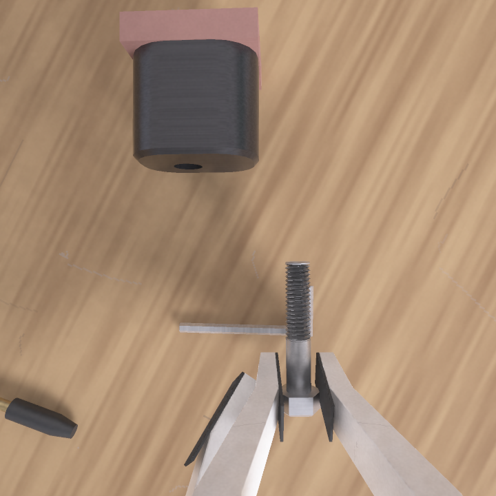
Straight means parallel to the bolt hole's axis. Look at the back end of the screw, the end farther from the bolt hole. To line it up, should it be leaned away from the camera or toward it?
Toward it
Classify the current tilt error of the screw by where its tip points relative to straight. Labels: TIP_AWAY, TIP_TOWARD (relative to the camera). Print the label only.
TIP_TOWARD
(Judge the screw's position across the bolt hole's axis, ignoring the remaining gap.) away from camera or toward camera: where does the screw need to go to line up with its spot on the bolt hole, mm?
away from camera, 5 mm
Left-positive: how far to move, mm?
34 mm
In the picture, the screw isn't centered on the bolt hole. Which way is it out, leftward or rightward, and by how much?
Rightward, 34 mm
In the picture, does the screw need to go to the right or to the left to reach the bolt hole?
It needs to go to the left.
